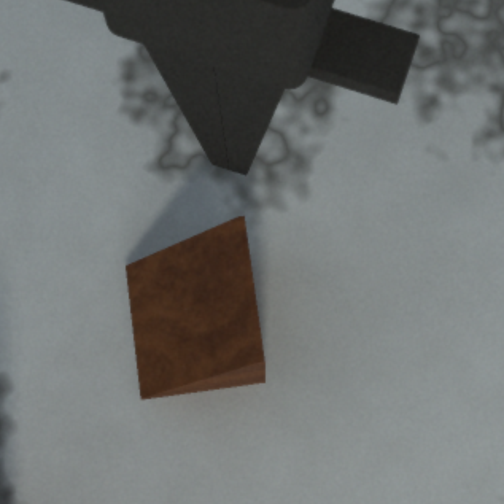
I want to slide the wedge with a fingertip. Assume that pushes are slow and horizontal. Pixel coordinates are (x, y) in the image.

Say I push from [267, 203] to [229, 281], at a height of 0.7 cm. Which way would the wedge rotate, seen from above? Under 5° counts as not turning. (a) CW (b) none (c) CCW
b
